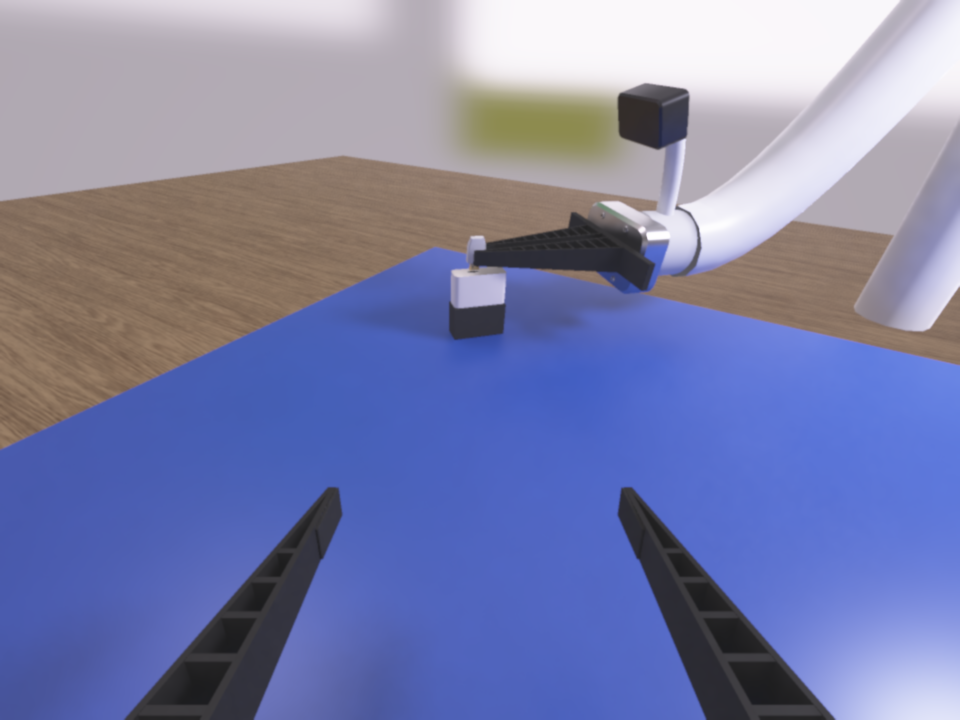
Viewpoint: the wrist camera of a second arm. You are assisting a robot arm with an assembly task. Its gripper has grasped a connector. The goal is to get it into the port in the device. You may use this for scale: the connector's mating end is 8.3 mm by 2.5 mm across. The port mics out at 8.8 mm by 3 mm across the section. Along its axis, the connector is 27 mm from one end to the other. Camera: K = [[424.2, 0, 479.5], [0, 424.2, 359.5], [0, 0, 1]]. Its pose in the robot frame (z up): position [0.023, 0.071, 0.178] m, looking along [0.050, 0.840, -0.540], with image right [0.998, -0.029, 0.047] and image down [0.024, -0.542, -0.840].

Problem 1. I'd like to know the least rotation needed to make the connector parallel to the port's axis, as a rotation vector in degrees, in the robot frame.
[-9, -3, 0]
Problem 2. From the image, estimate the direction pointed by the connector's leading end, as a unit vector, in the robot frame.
[-0.05, 0.16, -0.99]
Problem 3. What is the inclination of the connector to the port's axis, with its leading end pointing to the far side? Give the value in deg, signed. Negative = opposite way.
9
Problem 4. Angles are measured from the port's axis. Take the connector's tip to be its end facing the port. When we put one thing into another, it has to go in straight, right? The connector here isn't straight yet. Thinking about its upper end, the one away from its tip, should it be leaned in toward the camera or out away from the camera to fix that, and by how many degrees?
Out away from the camera, 9 degrees.
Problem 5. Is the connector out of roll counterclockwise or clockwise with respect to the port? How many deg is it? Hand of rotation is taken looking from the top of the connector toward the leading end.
Can't tell exactly from this view: probably between 33° clockwise and 11° counterclockwise. I'd look again from closer, or from another side.
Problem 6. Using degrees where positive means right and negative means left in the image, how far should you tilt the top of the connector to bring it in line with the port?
-3°
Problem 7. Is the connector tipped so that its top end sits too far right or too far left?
right
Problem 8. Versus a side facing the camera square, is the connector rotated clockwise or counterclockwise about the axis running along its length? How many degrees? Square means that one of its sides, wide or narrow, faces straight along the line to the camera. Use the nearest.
Unclear from this view: somewhere between 6° counterclockwise and 50° counterclockwise. A closer look or another angle would help.
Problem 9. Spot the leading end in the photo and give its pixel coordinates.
(474, 269)
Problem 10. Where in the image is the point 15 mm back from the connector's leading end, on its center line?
(475, 252)
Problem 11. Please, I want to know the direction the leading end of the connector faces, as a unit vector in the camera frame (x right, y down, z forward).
[-0.10, 0.74, 0.67]
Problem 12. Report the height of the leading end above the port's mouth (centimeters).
0.2
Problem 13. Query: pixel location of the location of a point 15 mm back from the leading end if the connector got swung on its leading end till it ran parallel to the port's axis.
(474, 250)
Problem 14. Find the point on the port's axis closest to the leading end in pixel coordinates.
(473, 269)
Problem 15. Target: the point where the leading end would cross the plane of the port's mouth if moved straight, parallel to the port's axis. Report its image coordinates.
(473, 272)
